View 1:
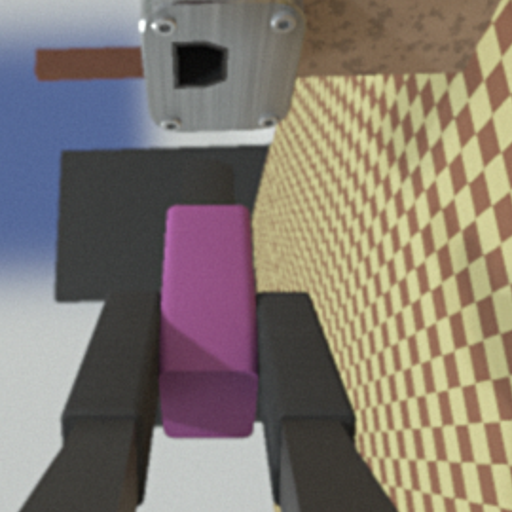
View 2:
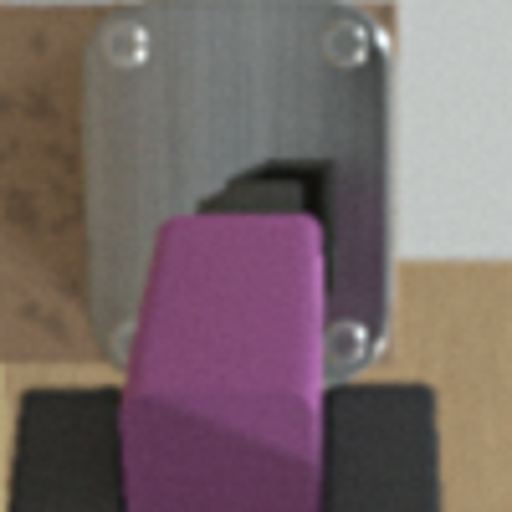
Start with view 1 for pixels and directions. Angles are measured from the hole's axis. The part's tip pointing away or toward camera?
away
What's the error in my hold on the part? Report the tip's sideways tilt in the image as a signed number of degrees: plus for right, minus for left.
2°
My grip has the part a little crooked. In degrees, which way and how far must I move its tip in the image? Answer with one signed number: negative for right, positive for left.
2°
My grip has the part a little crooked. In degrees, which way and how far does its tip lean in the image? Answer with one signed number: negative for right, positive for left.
-2°
